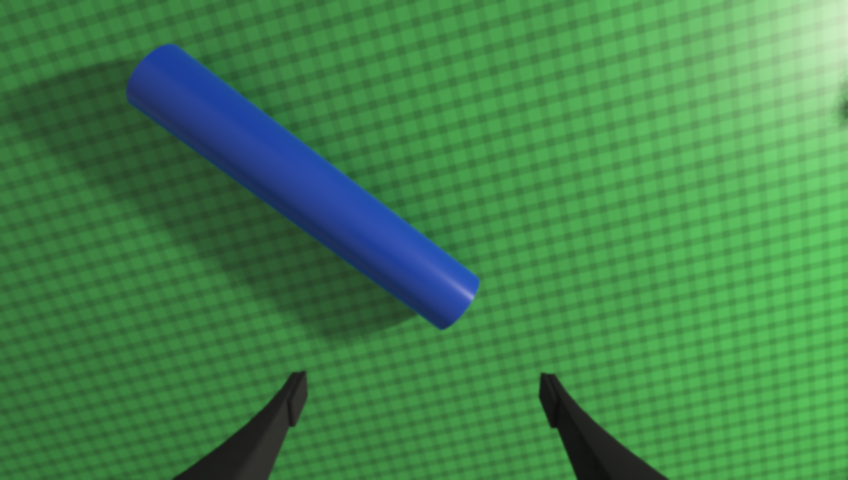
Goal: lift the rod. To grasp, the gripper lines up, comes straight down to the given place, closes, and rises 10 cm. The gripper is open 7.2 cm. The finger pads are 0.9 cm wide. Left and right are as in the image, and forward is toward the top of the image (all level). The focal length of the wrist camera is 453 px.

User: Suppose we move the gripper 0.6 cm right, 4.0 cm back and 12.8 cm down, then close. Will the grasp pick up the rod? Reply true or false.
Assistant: false

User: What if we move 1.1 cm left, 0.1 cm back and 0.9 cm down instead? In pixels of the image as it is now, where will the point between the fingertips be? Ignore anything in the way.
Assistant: [390, 370]

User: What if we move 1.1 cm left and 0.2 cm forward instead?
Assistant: [386, 378]
